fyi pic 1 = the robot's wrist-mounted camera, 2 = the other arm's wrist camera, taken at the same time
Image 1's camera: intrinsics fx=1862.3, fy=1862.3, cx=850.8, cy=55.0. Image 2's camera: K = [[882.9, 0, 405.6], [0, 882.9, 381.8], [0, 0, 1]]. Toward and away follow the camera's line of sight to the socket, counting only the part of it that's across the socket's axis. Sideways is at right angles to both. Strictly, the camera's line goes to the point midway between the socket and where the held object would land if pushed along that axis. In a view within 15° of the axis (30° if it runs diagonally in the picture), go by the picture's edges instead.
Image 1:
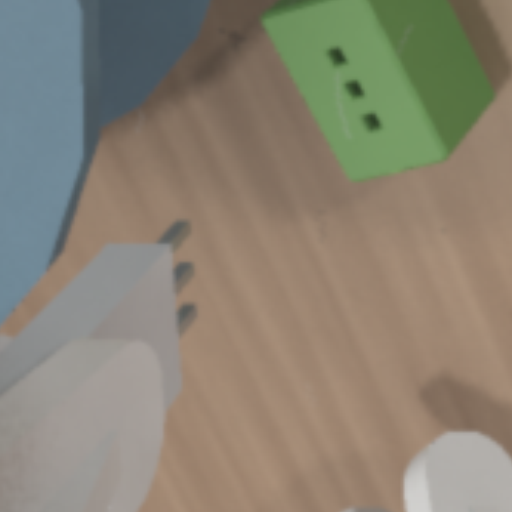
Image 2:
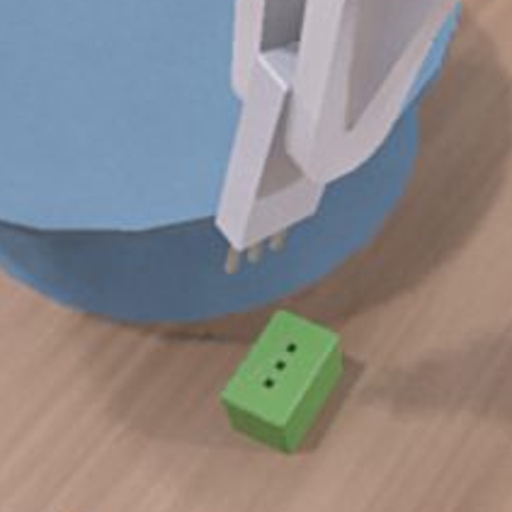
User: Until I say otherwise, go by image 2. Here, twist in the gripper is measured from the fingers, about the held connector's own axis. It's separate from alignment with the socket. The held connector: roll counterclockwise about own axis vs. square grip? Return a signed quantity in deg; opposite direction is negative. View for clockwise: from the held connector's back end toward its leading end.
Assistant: 0
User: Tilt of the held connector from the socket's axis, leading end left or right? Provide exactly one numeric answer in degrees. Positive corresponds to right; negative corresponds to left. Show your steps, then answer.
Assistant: Leading end at (252, 258)
20 mm back along its center line: (284, 159)
If it were straight, that would be at (225, 149)
The difference has a component of 55.2 px right
At about 9.29 px/mm, that's 55.2 / 9.29 = 5.9 mm
Its back end leans asin(5.9 / 20) = 17° that way, so its leading end points left
Final answer: -17
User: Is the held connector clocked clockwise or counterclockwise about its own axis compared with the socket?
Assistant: clockwise
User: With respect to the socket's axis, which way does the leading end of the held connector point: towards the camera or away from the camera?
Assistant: away
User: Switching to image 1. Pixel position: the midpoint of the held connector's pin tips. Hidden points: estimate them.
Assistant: (187, 268)
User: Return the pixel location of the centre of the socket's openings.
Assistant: (353, 90)
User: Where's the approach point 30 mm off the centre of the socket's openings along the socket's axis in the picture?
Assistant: (177, 279)
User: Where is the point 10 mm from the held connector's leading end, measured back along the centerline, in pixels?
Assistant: (141, 322)
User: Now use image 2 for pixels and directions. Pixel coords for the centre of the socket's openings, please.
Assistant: (279, 364)
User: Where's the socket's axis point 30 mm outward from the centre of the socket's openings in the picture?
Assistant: (251, 251)
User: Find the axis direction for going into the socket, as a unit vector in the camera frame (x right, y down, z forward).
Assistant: [-0.01, 0.46, 0.89]
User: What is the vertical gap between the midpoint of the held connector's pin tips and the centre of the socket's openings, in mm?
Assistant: 28.6
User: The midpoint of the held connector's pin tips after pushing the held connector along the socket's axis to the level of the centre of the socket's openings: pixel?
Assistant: (279, 364)
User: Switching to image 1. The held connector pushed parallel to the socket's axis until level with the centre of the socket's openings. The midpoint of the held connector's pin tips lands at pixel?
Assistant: (352, 89)
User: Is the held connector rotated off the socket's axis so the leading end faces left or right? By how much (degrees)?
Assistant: 1° left
